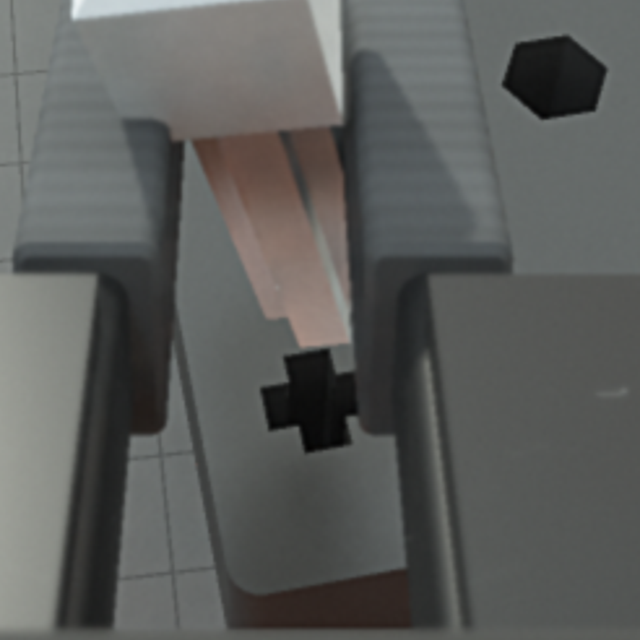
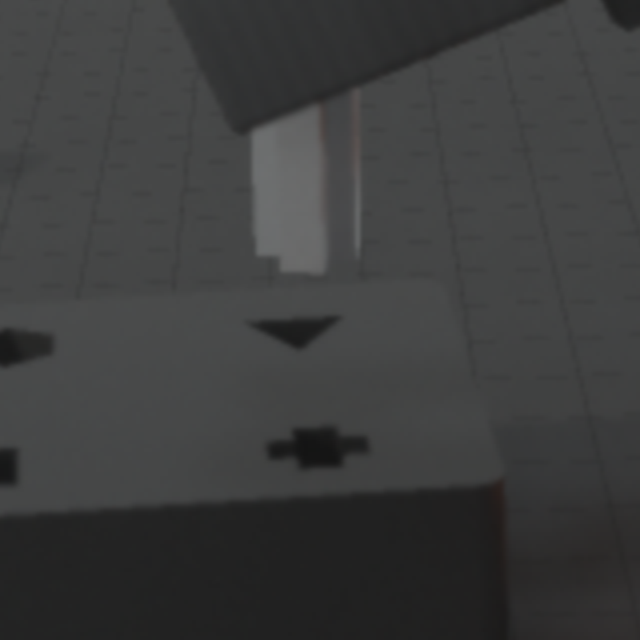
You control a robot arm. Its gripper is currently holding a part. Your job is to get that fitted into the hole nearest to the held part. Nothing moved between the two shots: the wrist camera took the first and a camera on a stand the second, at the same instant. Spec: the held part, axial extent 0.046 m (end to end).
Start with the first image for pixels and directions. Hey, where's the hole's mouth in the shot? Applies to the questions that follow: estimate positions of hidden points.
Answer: (317, 399)
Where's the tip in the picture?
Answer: (323, 291)
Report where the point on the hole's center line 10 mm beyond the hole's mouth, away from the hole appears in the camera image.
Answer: (320, 345)
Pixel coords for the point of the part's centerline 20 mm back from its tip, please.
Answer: (276, 156)
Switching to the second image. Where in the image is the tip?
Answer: (308, 246)
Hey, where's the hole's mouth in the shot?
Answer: (318, 447)
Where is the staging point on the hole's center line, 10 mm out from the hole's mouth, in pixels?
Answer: (313, 340)
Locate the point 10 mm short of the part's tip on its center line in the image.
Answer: (305, 143)
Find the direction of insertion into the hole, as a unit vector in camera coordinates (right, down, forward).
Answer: [0.05, 0.95, 0.32]
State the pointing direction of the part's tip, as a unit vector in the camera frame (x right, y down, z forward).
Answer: [0.04, 0.87, 0.49]
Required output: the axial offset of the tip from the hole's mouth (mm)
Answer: 18.6 mm
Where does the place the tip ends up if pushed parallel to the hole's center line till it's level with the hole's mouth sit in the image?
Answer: (316, 447)
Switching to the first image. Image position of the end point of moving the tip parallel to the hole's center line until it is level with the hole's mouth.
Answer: (317, 398)
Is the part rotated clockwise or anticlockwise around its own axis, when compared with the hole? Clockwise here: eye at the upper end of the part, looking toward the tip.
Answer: clockwise
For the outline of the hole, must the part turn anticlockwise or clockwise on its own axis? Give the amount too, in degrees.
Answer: anticlockwise, 11.1°
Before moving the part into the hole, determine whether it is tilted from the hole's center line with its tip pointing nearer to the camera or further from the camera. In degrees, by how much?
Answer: further, 2.9°
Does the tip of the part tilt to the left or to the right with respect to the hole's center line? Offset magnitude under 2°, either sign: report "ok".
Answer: right
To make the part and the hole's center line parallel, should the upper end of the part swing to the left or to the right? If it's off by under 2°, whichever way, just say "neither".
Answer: right
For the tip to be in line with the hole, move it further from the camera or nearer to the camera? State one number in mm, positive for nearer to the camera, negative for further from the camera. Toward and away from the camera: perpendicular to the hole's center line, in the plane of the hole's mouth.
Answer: +0.1
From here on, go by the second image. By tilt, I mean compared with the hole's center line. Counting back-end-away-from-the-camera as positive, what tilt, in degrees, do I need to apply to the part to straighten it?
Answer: 10.6 degrees
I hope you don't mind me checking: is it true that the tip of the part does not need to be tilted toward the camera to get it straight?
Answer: No
